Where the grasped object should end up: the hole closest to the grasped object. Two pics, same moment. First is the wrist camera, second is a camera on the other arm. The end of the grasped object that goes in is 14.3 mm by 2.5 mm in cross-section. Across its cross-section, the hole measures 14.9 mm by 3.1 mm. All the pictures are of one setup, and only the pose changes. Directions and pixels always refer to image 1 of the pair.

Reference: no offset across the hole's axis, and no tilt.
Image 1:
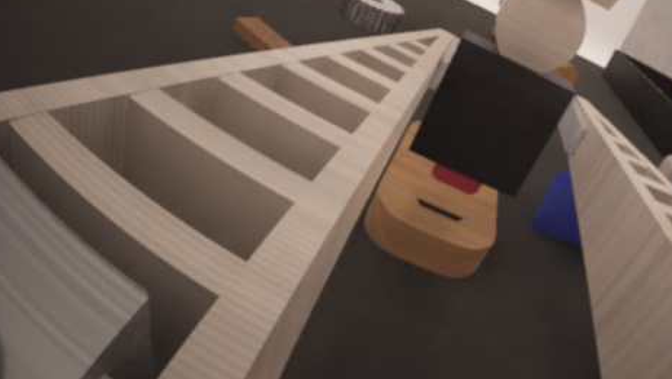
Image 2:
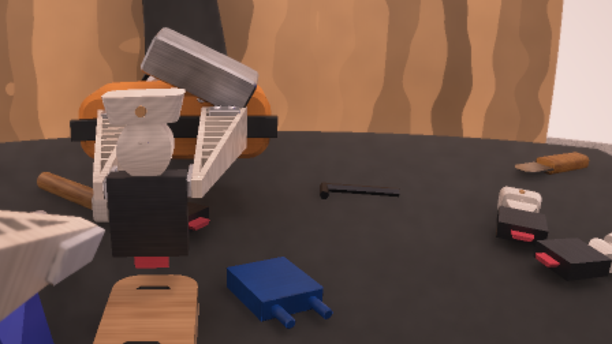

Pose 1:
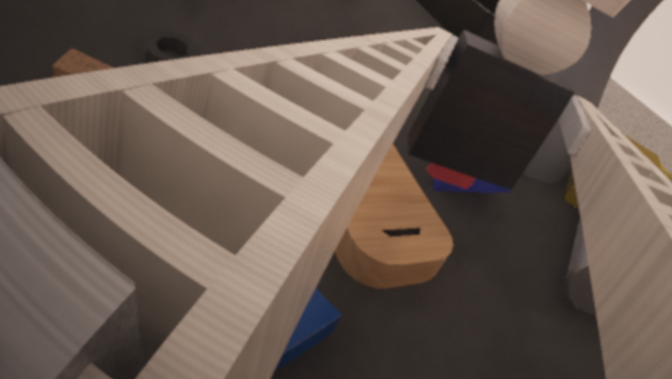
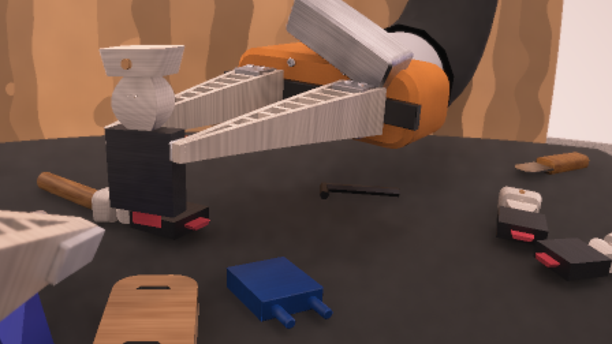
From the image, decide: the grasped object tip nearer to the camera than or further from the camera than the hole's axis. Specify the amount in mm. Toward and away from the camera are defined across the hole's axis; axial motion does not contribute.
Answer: Nearer, 2.1 mm
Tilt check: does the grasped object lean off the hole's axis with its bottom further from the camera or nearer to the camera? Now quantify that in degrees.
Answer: 0 degrees
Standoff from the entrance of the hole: 27.0 mm

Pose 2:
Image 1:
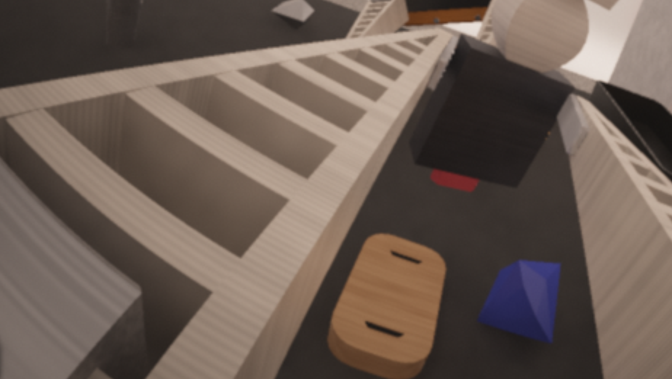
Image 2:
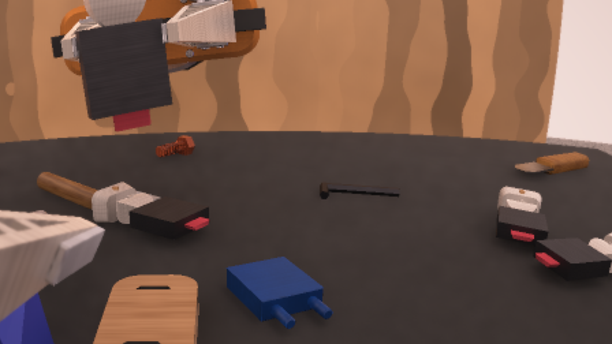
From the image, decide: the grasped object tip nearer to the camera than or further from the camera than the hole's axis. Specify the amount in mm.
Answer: Further, 0.4 mm
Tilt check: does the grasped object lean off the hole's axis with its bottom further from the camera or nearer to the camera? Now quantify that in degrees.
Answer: 0 degrees
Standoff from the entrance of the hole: 68.5 mm

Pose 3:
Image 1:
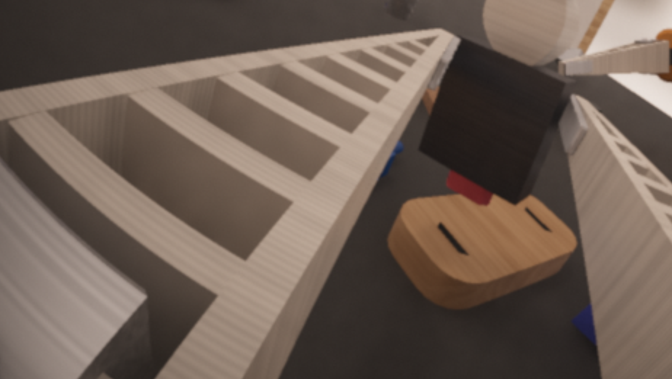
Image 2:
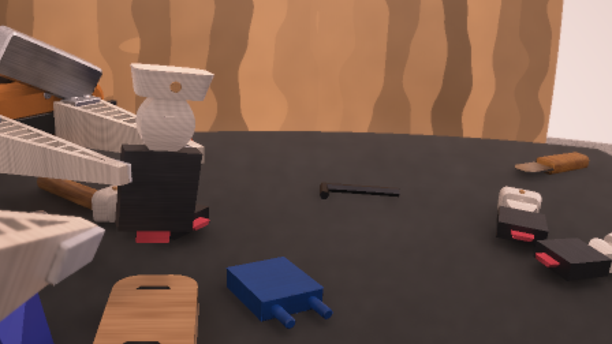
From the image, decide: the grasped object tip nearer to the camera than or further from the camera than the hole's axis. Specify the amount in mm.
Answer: Nearer, 4.5 mm
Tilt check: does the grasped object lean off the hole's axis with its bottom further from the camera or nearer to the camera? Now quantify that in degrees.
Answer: Nearer, 4 degrees
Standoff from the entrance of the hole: 18.7 mm
